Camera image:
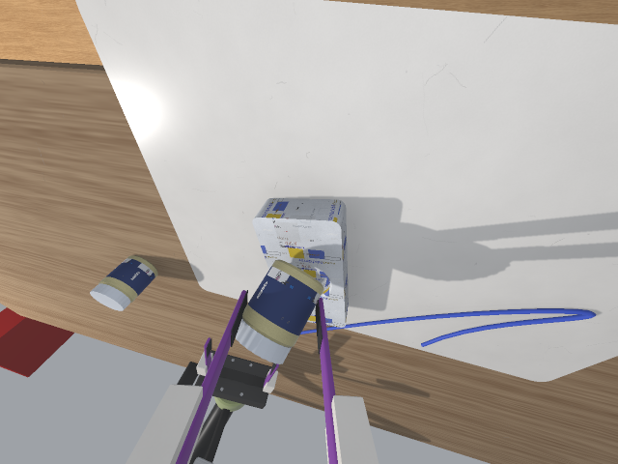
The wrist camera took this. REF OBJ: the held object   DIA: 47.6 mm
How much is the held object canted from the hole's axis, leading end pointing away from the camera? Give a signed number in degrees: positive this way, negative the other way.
-29

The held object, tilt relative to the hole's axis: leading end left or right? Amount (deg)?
11° right

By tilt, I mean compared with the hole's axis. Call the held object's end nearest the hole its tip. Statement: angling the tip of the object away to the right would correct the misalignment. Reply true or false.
false

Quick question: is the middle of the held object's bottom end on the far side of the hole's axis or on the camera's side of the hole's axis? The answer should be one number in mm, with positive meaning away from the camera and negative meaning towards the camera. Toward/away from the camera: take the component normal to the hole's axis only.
-30.8

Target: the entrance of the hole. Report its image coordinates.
(304, 281)

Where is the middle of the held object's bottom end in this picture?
(300, 273)

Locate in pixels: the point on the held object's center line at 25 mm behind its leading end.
(284, 300)

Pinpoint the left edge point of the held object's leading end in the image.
(278, 260)

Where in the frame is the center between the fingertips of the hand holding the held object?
(282, 300)

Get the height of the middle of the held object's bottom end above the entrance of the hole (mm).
14.5

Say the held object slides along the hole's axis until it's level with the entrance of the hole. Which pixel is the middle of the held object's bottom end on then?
(304, 260)
